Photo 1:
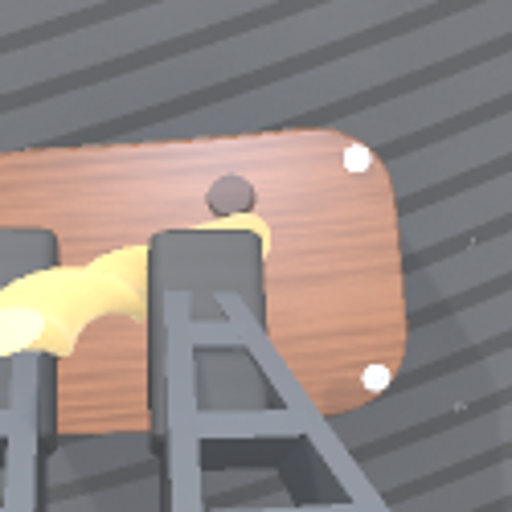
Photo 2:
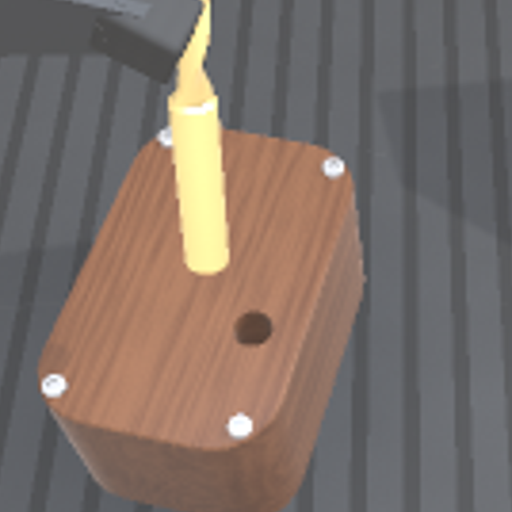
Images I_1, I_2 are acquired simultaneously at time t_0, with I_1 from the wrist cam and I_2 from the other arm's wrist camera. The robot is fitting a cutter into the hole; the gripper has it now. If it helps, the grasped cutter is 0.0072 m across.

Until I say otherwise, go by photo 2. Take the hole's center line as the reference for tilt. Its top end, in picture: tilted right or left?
right

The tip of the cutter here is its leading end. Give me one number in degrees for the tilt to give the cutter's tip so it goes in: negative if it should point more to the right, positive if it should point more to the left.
-9°

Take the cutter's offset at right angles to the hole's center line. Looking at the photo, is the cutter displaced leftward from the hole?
Yes

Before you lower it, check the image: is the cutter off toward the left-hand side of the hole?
Yes

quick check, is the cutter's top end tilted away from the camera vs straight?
yes
